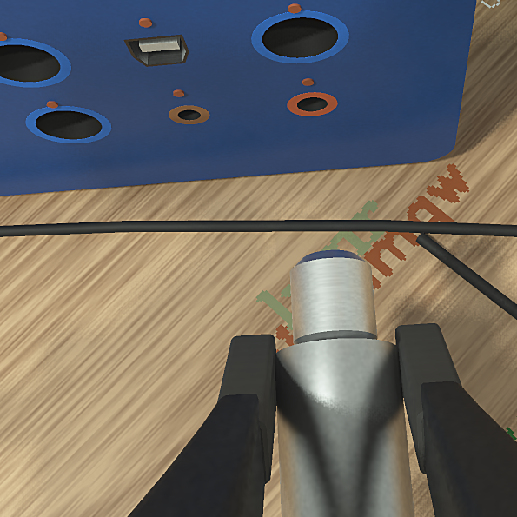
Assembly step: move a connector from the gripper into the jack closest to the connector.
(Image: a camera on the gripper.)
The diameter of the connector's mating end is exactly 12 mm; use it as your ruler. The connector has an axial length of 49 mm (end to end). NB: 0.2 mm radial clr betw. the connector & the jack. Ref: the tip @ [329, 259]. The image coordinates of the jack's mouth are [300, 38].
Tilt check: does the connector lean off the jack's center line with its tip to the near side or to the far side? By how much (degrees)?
Far side, 1°
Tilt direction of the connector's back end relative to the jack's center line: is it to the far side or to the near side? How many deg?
Near side, 1°
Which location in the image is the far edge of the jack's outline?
[301, 57]
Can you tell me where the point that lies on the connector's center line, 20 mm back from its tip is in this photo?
[339, 396]
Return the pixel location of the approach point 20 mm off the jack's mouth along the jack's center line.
[305, 149]
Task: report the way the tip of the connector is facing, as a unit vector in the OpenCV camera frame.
[-0.05, -0.92, 0.39]
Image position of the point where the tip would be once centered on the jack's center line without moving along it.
[311, 260]
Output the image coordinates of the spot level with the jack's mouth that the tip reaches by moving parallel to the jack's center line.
[316, 37]
